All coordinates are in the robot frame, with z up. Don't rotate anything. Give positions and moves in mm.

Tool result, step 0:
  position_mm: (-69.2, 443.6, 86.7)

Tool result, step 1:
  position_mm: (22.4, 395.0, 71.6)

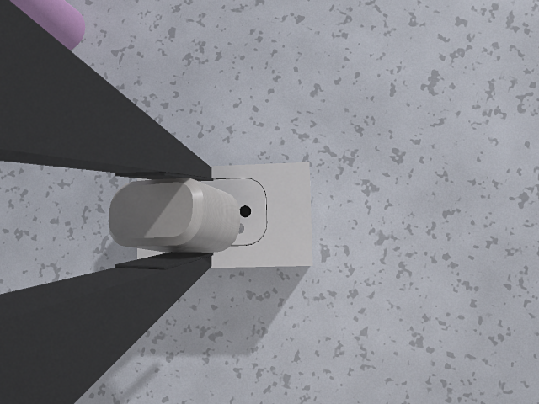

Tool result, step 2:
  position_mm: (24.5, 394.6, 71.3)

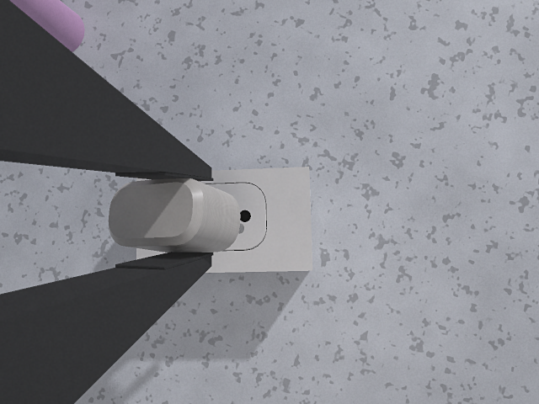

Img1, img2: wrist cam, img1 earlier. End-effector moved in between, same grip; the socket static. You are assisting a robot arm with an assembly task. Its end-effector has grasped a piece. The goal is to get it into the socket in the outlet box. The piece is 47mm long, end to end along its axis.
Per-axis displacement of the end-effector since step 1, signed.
(2.1, -0.4, -0.3)
